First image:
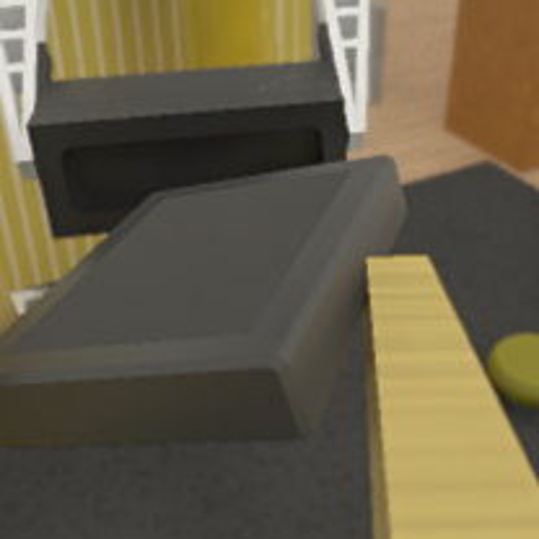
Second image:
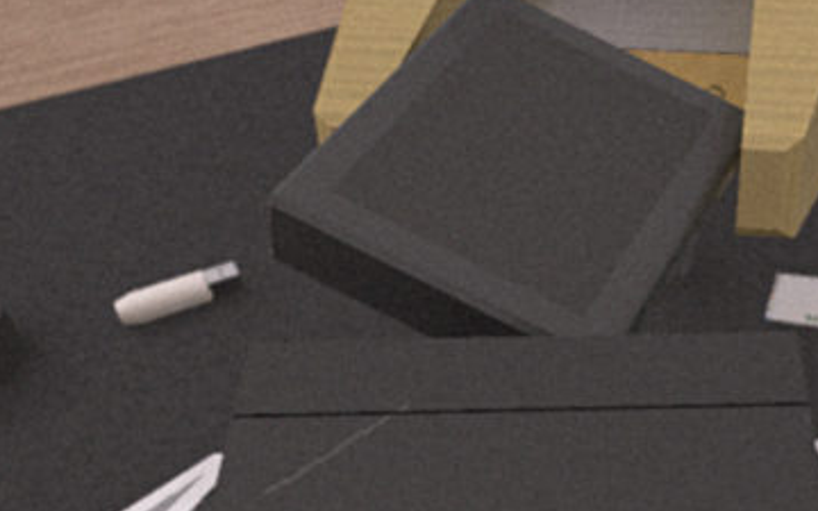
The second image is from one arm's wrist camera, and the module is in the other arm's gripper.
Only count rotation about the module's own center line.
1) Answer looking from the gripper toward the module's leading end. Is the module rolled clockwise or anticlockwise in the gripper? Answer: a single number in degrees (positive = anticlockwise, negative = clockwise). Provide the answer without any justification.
16
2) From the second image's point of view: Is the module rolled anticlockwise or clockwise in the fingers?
Clockwise
